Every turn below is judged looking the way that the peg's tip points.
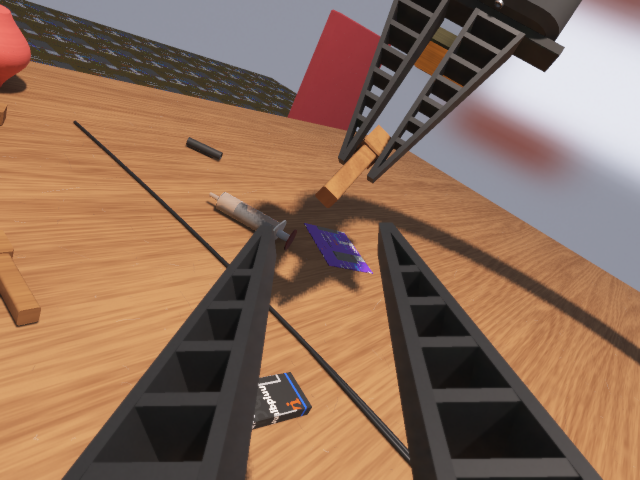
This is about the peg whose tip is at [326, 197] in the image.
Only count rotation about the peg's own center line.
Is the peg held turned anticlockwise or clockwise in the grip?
Anticlockwise

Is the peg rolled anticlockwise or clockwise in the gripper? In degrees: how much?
17.4 degrees anticlockwise
